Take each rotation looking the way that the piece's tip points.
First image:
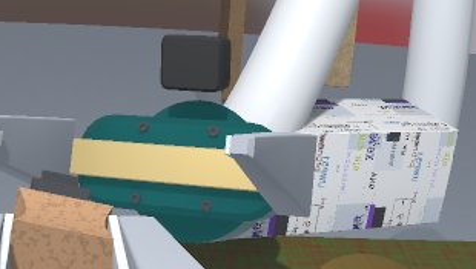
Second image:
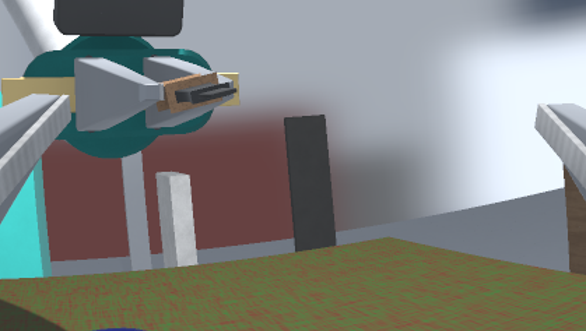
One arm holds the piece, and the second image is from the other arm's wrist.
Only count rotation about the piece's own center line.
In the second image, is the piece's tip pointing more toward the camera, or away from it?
Toward
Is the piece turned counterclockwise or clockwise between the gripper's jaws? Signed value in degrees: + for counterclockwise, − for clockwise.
-11
